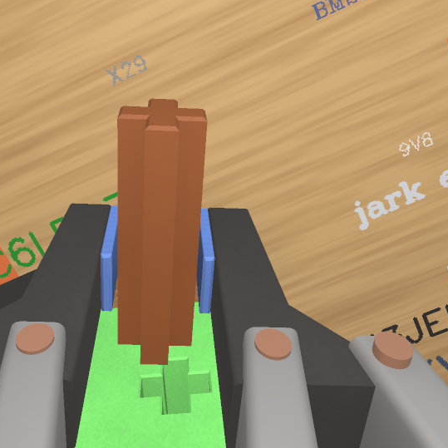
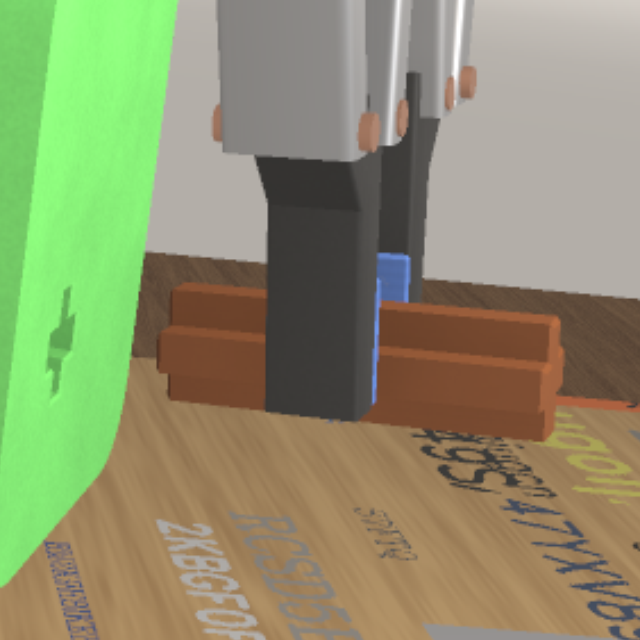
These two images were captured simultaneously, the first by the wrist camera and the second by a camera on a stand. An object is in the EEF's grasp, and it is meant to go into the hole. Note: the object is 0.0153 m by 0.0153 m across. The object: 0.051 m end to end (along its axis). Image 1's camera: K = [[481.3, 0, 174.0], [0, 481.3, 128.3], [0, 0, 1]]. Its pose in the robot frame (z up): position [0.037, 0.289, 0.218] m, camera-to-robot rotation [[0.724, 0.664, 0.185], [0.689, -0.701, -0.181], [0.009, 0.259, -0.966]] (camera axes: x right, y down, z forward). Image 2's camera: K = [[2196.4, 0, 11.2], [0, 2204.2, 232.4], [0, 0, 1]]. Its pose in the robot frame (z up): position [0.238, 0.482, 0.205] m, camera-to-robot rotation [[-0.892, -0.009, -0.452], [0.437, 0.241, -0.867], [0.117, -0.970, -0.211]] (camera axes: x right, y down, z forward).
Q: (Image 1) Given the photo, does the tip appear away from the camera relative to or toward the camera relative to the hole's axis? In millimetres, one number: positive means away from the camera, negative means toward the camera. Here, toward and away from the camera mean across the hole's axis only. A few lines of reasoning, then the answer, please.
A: Image 1: tip at (155, 337), hole at (174, 383)
Image 2: tip at (173, 340), hole at (62, 344)
Let g be the gap along the axis, d the offset away from image 1's camera, and s the offset to the right in image 1
s ≈ -3.4 mm
In image 1 it looks 9.1 mm out along the axis: 0.73 g + 0.68 d + 0.01 s = 9.1
In image 2 it looks -3.3 mm across the axis (down is positive): 0.94 d + 0.34 s = -3.3
Solving: g = 14.6 mm, d = -2.3 mm
So: -2.3

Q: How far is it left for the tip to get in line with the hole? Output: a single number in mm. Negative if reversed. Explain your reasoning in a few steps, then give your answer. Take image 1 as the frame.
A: Tip at (155, 337), hole at (174, 383)
Gap along the axis ≈ 14.6 mm
Pushed straight in, it lands at (160, 393)
Its miss has a component of 15.1 px left
Scale that way ≈ 4.49 px/mm
Offset = 15.1 / 4.49 = 3.4 mm
So: -3.4

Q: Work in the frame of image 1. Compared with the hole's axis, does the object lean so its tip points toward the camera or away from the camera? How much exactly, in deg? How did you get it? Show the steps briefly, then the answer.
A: If it were straight, the object would be seen about 52° from end-on
It's seen about 45° from end-on
Its tail end leans 52 - 45 = 7° toward the camera, so its tip points away from the camera
So: away, 7°
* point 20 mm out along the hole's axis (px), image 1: (167, 306)
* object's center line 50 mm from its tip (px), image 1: (162, 116)
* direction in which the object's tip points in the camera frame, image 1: [-0.04, 0.93, 0.36]
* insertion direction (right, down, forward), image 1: [0.08, 0.96, 0.26]
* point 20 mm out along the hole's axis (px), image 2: (205, 371)
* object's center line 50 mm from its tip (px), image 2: (546, 378)
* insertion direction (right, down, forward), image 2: [-0.96, -0.17, 0.24]
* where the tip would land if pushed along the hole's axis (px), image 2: (70, 321)

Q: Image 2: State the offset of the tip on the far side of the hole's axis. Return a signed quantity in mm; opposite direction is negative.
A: 2.4
